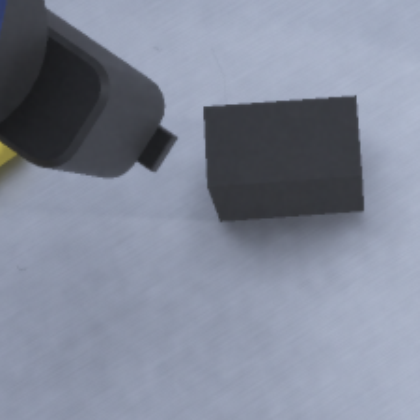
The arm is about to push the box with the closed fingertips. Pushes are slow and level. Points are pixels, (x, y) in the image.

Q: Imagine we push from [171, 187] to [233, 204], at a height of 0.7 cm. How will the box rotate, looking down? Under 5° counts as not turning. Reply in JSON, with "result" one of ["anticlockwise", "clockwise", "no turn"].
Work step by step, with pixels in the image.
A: In the image, it goes mostly right.
The center of mass is at [286, 160]. Projected to the push's height, it's at [289, 174].
The push's line passes below the center of mass.
Pushing right, below the center of mass, turns it counterclockwise.
Answer: {"result": "anticlockwise"}
